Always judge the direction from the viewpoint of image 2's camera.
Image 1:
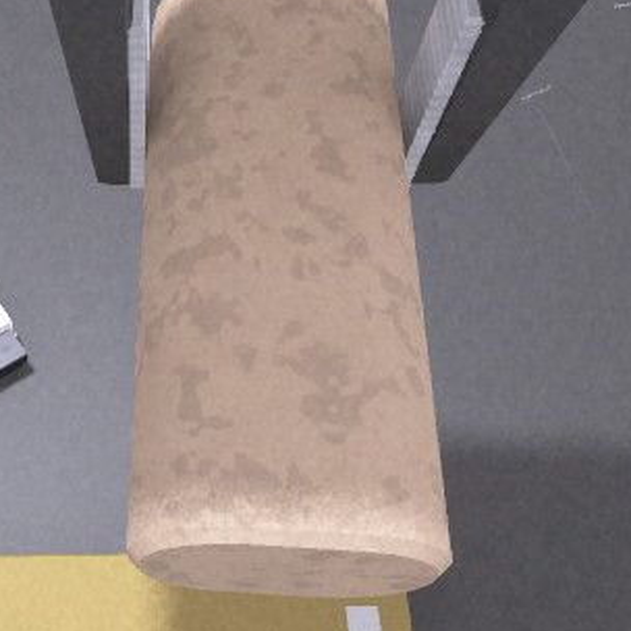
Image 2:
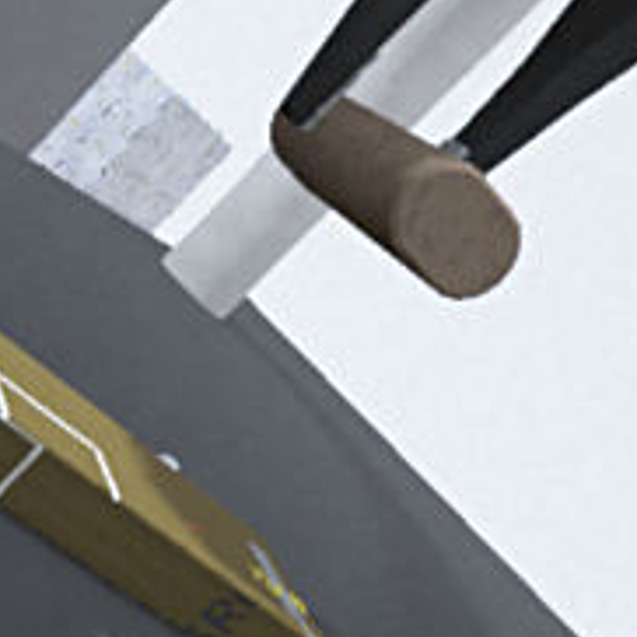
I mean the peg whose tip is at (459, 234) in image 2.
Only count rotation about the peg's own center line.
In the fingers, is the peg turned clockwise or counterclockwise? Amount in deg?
clockwise, 2.3 degrees
